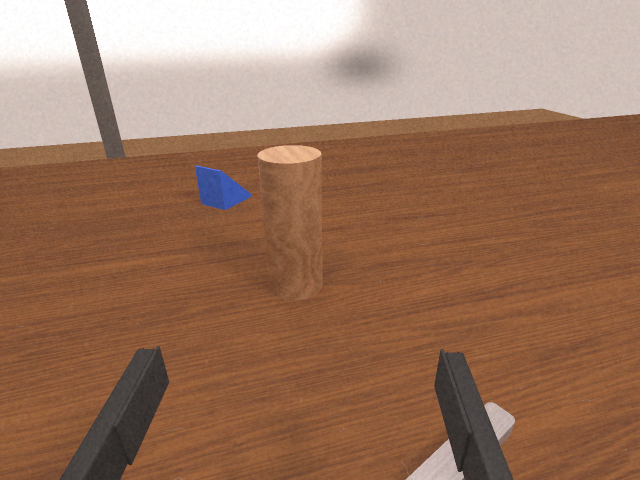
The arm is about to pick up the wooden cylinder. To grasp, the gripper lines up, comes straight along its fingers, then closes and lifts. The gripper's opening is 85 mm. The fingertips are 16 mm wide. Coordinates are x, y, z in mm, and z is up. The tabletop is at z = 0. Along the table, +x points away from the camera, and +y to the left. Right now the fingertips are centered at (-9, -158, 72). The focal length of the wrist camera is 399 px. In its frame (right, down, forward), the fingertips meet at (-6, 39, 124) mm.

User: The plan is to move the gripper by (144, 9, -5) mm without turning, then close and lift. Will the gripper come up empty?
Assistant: No.
